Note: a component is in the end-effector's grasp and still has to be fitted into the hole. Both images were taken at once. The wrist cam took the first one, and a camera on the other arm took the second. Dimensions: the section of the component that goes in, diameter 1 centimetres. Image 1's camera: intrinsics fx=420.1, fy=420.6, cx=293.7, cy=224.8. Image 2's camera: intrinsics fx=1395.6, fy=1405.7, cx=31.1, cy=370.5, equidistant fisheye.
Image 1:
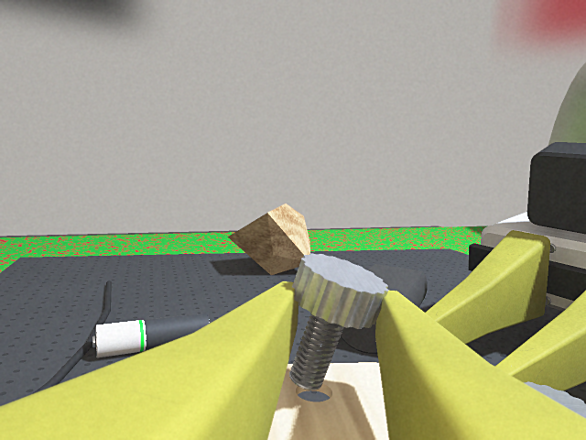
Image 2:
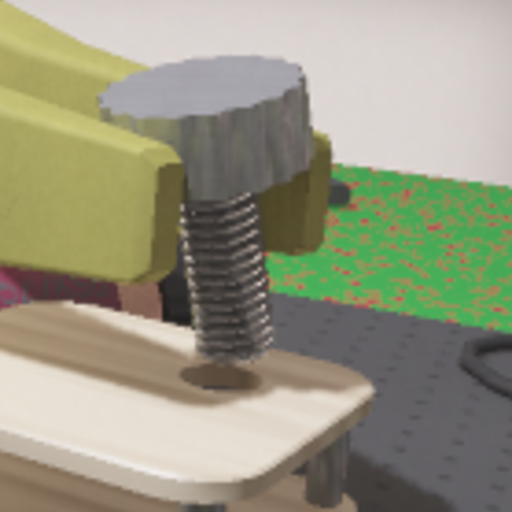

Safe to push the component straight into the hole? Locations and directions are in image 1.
Not yet. Swing the component's upper end 15 degrees left and 3 degrees away from the camera, pivoting on its tip. Shift the component 2.7 mm right. Then push it straight in.
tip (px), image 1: (305, 379)
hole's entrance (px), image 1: (314, 391)
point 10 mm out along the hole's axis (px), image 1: (316, 358)
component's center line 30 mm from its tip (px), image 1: (340, 283)
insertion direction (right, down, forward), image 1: [-0.05, 0.99, 0.15]
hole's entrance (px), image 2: (221, 377)
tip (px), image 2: (236, 347)
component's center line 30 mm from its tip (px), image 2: (205, 113)
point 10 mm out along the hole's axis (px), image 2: (229, 298)
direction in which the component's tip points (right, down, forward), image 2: [0.18, 0.88, 0.44]
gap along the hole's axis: 3.4 mm
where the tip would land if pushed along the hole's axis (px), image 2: (233, 373)
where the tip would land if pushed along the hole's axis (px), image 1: (304, 391)
